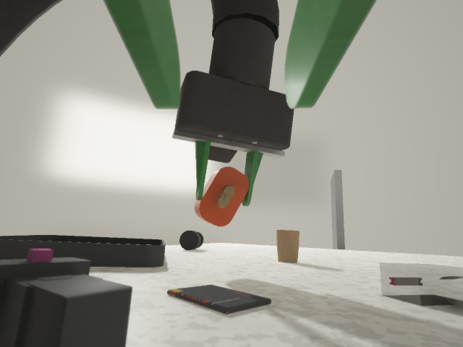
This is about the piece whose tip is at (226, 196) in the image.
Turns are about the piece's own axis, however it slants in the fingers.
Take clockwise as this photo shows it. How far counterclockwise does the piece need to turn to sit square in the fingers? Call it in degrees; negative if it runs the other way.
23
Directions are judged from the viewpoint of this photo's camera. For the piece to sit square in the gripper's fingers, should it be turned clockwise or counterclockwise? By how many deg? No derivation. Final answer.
23° counterclockwise
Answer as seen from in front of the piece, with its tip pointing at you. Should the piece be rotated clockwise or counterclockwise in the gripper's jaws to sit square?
Counterclockwise
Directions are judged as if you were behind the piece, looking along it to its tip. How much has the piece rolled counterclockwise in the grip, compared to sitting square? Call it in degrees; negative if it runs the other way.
23
